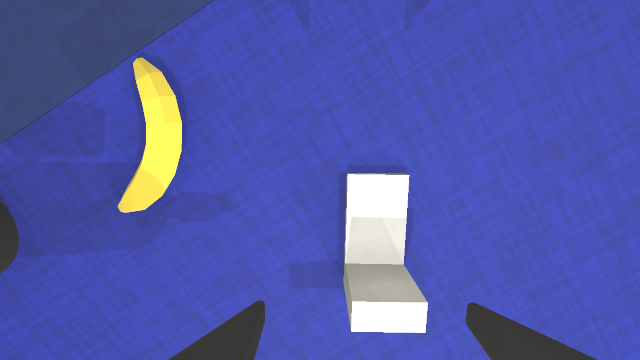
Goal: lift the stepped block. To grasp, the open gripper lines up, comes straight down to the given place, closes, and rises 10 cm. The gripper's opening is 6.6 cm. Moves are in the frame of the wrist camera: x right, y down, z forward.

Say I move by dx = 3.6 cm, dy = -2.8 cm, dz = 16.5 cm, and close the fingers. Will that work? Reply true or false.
true

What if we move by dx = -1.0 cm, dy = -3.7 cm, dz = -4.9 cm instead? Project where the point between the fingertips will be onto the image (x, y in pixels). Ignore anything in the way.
(350, 216)

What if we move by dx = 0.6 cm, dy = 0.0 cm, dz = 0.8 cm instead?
(378, 302)
